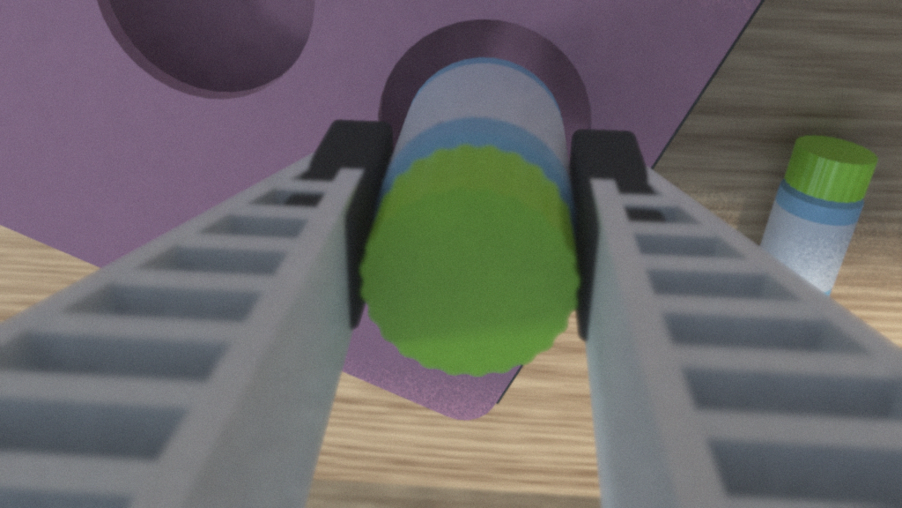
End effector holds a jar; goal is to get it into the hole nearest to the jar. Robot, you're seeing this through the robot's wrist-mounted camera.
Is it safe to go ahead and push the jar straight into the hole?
Yes. It's lined up and straight, so slide it straight in.
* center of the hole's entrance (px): (483, 127)
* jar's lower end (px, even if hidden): (484, 131)
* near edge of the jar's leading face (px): (491, 67)
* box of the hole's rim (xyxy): [378, 19, 590, 222]
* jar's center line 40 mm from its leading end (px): (472, 251)
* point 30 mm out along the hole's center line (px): (475, 207)
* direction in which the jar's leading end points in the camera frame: [0.07, -0.47, 0.88]
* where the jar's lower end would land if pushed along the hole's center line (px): (484, 127)
